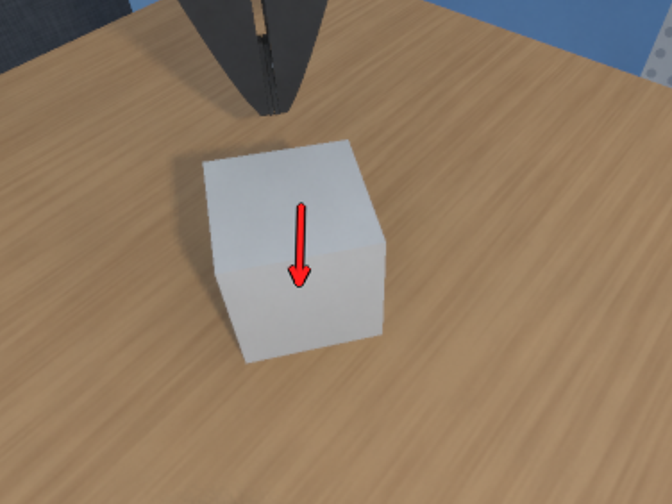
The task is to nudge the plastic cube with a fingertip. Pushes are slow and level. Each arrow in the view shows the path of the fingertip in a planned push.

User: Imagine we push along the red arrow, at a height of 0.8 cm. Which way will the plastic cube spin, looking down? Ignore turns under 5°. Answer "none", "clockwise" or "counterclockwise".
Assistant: none
